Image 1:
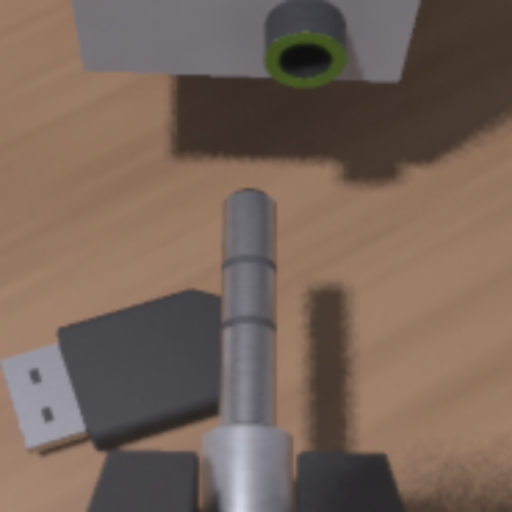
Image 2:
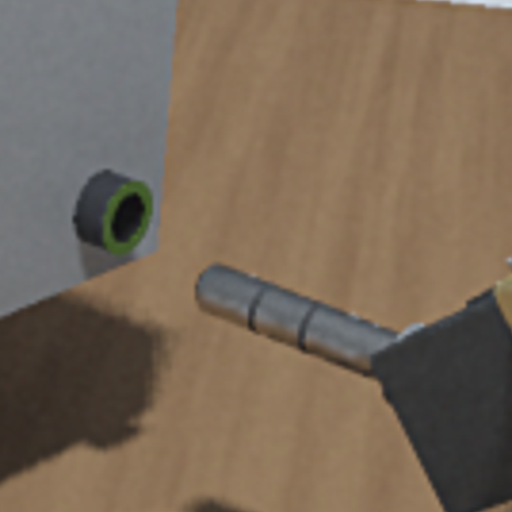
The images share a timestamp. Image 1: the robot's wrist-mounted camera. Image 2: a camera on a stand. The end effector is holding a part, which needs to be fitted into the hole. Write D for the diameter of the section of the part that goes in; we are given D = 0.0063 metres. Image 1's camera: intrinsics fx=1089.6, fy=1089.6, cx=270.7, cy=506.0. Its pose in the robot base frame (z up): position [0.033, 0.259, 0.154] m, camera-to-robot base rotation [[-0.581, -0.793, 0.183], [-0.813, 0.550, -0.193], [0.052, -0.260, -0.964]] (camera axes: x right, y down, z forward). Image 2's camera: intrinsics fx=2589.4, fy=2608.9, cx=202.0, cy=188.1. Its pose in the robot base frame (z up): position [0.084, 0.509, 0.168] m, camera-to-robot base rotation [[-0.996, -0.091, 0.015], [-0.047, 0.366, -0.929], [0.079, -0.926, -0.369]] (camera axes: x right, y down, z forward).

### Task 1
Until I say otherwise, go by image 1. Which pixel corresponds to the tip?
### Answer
(249, 198)
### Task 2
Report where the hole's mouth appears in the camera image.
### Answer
(305, 60)
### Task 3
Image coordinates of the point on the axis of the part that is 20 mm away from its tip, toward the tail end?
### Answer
(248, 355)
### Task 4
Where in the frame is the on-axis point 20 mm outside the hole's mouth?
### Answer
(306, 207)
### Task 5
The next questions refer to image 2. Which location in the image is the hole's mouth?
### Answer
(127, 218)
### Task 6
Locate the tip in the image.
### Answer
(205, 285)
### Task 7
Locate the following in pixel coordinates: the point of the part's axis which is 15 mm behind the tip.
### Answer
(303, 323)
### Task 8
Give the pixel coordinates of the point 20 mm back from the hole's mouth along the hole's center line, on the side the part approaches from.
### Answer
(250, 265)
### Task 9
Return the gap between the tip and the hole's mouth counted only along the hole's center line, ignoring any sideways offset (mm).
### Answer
18.2
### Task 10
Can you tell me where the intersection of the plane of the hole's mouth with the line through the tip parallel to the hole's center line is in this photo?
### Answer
(93, 240)
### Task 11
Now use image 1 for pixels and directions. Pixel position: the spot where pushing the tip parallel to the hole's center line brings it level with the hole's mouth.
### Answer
(250, 65)
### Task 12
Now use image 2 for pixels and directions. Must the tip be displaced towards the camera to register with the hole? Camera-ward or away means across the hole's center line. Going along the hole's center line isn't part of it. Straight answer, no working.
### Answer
No
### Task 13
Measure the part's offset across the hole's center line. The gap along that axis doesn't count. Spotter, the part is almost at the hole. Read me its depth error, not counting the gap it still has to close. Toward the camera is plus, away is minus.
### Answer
+5.2 mm
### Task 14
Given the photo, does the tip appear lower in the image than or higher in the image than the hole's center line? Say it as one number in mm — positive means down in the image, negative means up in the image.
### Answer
4.3
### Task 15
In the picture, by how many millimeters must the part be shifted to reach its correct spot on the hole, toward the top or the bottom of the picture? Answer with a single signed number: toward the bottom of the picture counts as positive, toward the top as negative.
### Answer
-4.3 mm
